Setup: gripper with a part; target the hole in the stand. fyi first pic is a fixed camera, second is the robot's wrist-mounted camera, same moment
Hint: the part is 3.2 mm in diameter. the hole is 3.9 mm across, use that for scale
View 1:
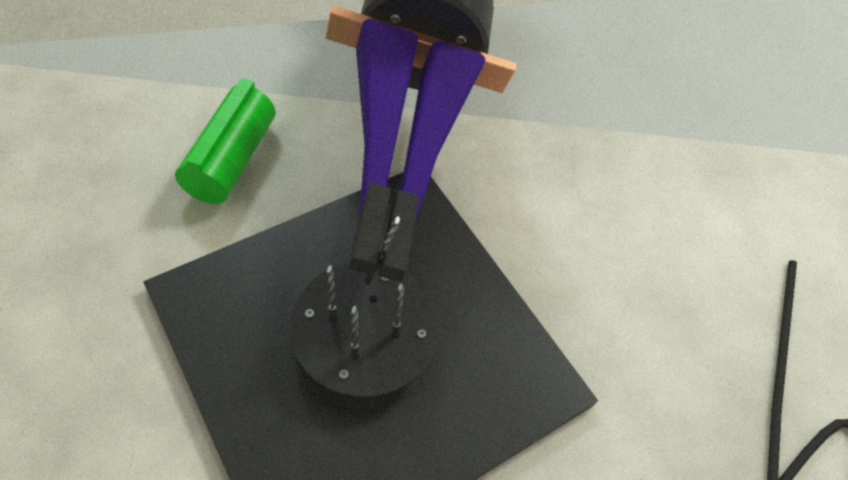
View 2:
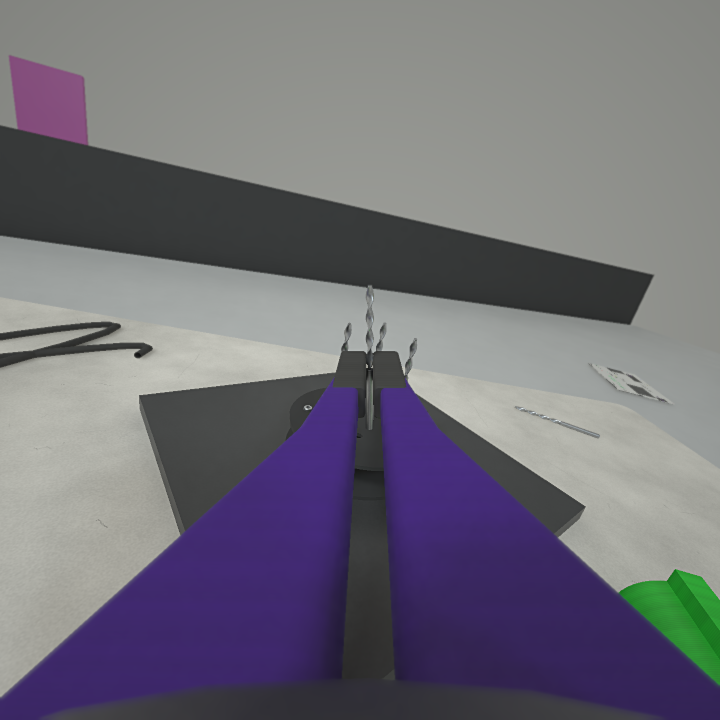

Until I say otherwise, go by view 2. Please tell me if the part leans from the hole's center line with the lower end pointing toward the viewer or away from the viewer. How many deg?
2 degrees toward
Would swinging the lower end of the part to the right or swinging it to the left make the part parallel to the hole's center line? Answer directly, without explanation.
left
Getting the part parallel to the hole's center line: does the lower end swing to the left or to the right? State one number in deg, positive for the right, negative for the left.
-12
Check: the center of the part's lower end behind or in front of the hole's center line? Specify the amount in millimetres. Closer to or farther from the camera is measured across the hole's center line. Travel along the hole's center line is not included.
4 mm in front
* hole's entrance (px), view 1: (373, 299)
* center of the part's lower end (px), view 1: (367, 281)
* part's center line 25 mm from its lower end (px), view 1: (379, 257)
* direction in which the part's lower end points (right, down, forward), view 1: [-0.27, 0.46, 0.85]
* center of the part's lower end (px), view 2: (369, 428)
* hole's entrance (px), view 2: (357, 435)
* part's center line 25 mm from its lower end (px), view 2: (369, 371)
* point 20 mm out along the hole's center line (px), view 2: (367, 394)
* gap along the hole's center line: 7 mm
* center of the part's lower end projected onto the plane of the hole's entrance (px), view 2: (365, 442)
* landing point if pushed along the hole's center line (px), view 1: (367, 289)
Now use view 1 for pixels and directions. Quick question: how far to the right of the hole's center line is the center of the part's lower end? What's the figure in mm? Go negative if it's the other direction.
-3
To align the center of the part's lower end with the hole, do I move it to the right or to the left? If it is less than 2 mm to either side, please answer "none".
right
